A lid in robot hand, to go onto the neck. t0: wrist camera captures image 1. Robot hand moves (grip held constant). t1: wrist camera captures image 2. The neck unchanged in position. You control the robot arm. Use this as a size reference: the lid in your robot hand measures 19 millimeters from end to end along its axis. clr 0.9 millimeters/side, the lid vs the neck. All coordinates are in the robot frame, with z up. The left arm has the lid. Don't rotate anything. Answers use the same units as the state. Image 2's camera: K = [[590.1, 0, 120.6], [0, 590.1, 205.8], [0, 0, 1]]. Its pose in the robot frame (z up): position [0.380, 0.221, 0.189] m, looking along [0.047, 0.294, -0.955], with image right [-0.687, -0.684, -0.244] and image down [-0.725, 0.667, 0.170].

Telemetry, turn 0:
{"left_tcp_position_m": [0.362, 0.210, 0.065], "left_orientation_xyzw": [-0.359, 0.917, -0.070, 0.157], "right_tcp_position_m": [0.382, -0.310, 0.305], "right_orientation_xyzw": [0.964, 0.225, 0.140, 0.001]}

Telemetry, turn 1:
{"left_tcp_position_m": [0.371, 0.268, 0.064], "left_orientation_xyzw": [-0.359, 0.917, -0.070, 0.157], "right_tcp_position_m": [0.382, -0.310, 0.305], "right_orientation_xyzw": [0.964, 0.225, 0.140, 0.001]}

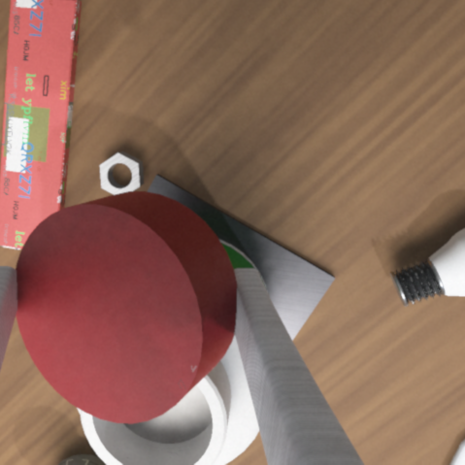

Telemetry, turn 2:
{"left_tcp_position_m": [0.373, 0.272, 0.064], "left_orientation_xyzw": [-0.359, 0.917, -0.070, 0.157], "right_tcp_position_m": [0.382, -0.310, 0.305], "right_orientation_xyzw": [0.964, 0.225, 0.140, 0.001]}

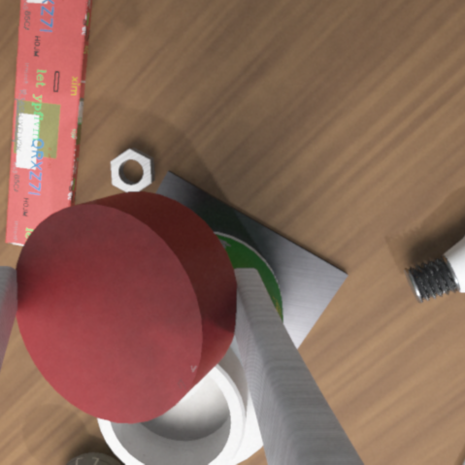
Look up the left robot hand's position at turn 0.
[0.362, 0.210, 0.065]
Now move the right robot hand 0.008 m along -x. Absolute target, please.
[0.374, -0.310, 0.305]
